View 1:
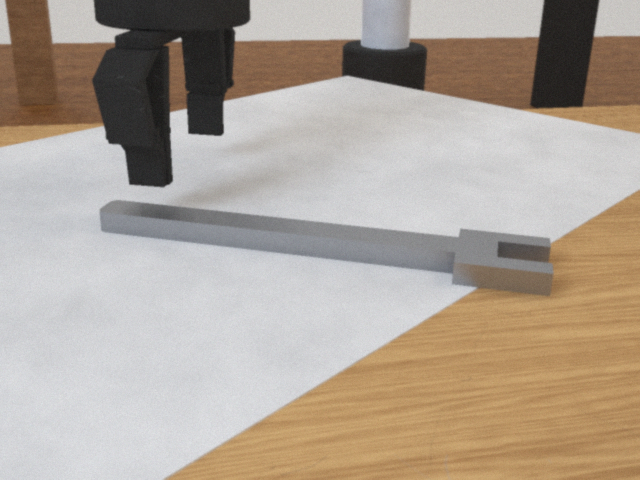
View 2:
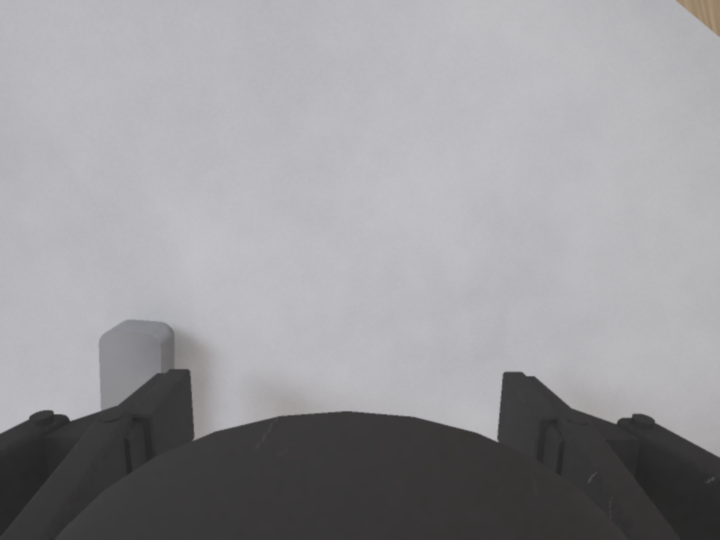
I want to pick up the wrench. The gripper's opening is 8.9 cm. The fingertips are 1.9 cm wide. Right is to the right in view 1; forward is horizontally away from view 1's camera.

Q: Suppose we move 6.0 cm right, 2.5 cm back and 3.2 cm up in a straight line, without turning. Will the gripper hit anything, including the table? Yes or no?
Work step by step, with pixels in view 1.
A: Path of the gripper's tip: [181, 155] to [282, 114]
Height above the table: 1.9 cm to 5.1 cm
Nothing is in the way.
Answer: No
